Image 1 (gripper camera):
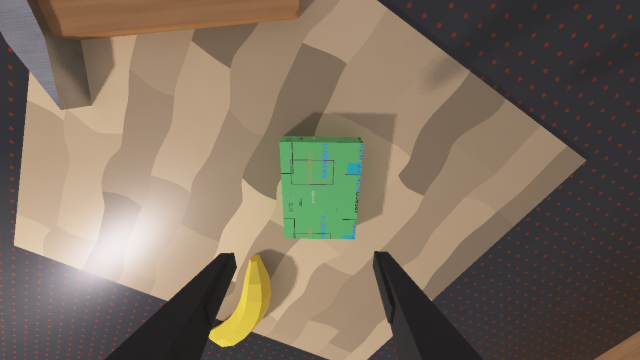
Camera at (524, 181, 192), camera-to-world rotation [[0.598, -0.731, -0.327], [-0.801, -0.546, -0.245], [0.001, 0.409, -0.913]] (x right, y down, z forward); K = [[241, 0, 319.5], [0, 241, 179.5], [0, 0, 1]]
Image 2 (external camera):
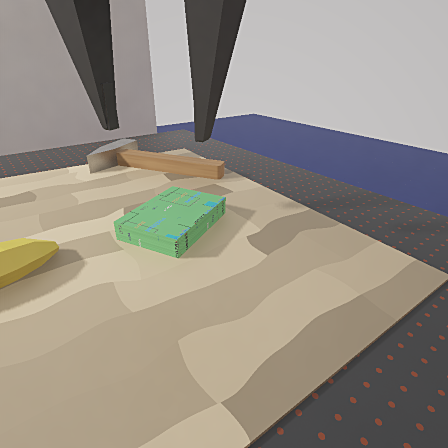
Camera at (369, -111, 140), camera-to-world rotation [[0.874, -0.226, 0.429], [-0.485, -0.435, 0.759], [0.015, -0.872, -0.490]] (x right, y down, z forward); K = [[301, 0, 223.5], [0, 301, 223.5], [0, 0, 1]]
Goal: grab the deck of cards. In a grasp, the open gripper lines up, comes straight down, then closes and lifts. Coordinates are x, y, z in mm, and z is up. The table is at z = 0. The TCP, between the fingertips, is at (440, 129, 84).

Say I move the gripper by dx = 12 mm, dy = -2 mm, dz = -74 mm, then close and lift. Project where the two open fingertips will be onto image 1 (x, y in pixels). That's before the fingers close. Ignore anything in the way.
(272, 189) and (366, 188)

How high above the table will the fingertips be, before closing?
11 mm

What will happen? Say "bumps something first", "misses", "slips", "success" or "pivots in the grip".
success

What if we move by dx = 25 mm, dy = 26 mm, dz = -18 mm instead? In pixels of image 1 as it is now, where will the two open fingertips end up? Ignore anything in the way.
(227, 189) and (362, 188)

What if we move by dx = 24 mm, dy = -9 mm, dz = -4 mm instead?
(272, 236) and (412, 235)
